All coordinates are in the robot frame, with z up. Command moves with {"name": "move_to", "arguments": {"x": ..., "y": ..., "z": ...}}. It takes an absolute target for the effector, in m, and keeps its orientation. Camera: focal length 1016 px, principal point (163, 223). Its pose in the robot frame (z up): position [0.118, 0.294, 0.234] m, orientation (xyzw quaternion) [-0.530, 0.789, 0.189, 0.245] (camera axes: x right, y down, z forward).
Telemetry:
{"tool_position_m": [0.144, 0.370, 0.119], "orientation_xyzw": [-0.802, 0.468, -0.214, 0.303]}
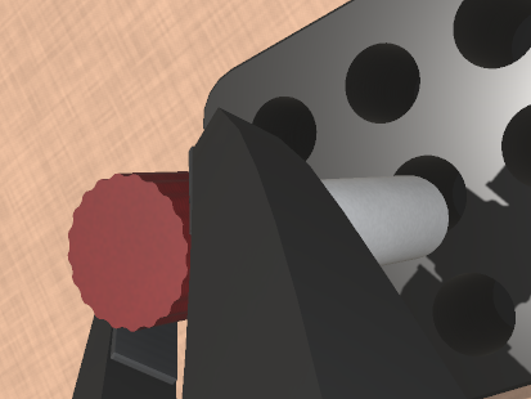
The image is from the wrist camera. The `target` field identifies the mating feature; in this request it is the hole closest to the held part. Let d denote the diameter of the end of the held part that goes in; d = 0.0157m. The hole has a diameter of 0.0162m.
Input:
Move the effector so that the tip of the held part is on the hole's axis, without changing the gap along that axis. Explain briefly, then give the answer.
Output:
Now at [0.144, 0.370, 0.119]
Move by [0.004, 0.000, 0.000]
x: 0.144 + 0.004 = 0.148
y: 0.370 + 0.000 = 0.370
z: 0.119 + 0.000 = 0.119
=> {"name": "move_to", "arguments": {"x": 0.148, "y": 0.370, "z": 0.119}}
